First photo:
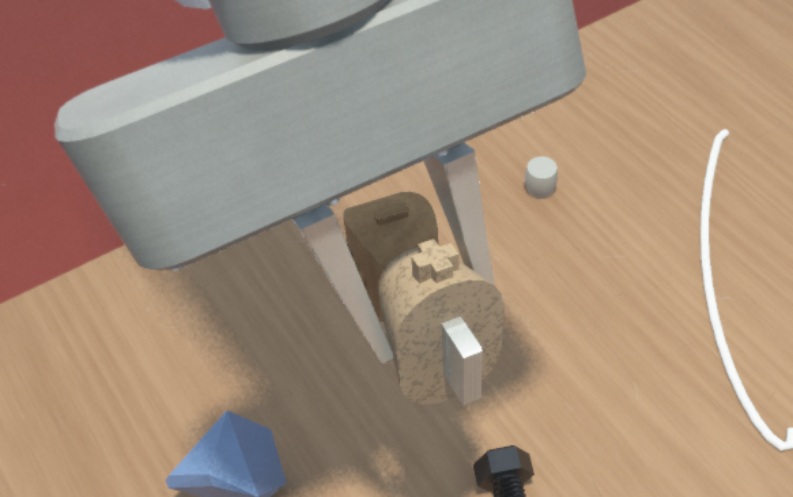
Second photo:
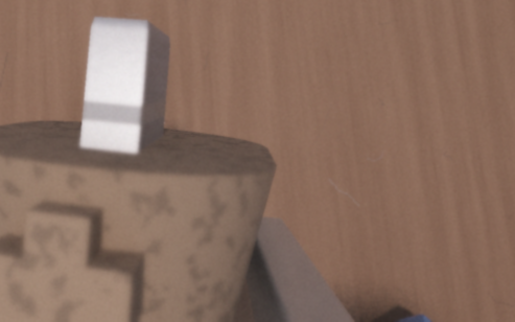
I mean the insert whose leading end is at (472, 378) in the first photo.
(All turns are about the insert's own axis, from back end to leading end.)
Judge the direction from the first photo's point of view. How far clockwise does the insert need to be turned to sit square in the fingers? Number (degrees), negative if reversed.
-9
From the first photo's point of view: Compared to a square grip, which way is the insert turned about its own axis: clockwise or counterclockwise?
clockwise
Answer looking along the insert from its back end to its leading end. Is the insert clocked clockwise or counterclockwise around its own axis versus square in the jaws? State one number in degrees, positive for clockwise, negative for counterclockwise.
-9
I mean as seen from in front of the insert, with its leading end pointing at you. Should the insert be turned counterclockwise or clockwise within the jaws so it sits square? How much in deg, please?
9 degrees counterclockwise
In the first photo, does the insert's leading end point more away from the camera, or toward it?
toward
